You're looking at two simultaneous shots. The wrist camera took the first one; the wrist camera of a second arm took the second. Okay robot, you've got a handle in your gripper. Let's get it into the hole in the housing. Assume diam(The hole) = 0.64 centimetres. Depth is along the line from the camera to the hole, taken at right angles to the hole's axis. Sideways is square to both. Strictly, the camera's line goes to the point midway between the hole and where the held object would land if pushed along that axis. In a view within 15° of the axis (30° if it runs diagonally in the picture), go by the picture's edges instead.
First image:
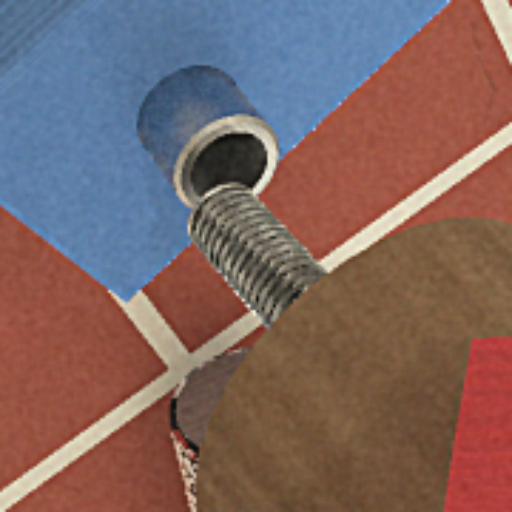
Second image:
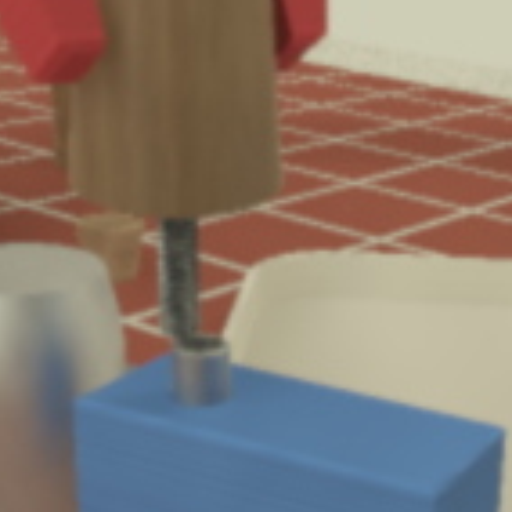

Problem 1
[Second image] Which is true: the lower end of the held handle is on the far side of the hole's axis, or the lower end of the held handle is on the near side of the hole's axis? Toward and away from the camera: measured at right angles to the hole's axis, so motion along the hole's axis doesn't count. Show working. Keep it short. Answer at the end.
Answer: The second image: tip at x=180, y=330, hole at x=201, y=343
The first image: tip at x=219, y=213, hole at x=229, y=167
Let g be the gap along the axis, d the offset away from the second image's camera, and s the offset to the right in the second image
s ≈ -3.0 mm
In the second image it looks 1.9 mm out along the axis: 0.93 g + 0.35 d = 1.9
In the first image it looks 2.4 mm out along the axis: 0.65 g - 0.55 d - 0.52 s = 2.4
Solving: g = 1.8 mm, d = 0.6 mm
Answer: far side
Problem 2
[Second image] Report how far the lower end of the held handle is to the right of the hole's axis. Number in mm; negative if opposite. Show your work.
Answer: Tip at x=180, y=330, hole at x=201, y=343
Gap along the axis ≈ 1.8 mm
Pushed straight in, it lands at x=180, y=342
Its miss has a component of 20.8 px left
Scale that way ≈ 6.83 px/mm
Offset = 20.8 / 6.83 = 3.0 mm
Answer: -3.0
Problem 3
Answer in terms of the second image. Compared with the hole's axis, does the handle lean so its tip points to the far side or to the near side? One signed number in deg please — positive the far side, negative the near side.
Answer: 6
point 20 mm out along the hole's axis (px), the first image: x=343, y=321
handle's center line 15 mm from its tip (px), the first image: x=322, y=328
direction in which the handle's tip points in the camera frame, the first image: [-0.57, -0.44, 0.70]
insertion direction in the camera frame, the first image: [-0.48, -0.43, 0.76]
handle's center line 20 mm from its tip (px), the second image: x=177, y=204
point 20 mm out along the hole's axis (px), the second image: x=199, y=213
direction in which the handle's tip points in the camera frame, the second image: [-0.10, 0.88, 0.47]
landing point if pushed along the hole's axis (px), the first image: x=210, y=201
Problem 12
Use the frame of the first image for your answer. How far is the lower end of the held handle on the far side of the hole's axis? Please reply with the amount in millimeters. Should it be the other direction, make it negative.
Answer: 1.6
